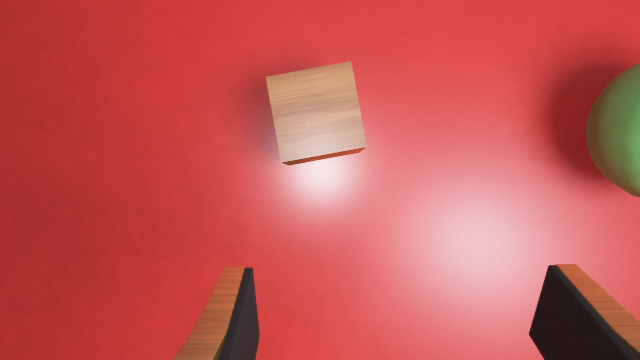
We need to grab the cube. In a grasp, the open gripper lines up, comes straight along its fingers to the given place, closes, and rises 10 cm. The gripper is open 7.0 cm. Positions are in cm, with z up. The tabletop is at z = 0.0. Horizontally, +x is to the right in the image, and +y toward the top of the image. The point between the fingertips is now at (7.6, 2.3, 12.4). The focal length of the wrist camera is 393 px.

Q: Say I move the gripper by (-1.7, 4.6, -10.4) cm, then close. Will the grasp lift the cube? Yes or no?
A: Yes

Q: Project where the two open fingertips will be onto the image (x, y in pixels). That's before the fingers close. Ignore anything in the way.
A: (258, 150) and (393, 149)

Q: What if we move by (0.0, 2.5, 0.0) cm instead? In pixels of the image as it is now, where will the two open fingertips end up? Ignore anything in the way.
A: (256, 202) and (537, 199)

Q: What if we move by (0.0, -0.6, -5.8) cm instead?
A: (281, 271) and (457, 270)

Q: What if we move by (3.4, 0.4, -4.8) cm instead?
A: (370, 251) and (559, 250)

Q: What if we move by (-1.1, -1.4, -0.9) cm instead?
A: (222, 342) and (479, 341)
